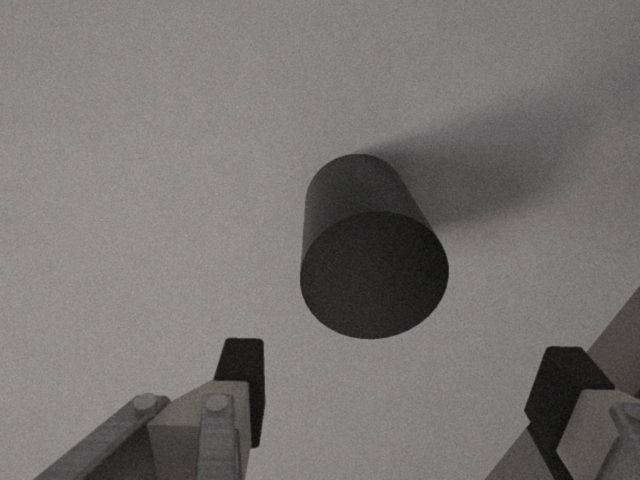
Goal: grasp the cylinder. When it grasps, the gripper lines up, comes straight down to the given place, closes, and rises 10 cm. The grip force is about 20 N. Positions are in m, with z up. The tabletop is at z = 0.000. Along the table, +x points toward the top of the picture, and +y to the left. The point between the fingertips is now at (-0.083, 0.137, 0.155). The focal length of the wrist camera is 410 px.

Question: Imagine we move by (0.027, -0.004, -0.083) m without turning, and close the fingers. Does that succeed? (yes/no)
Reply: no

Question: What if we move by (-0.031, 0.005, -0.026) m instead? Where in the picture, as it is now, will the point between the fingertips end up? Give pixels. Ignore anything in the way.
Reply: (367, 388)

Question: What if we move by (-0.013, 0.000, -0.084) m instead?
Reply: (365, 267)

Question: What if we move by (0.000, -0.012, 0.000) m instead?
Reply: (443, 376)

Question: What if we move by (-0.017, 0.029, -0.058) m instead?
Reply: (303, 306)
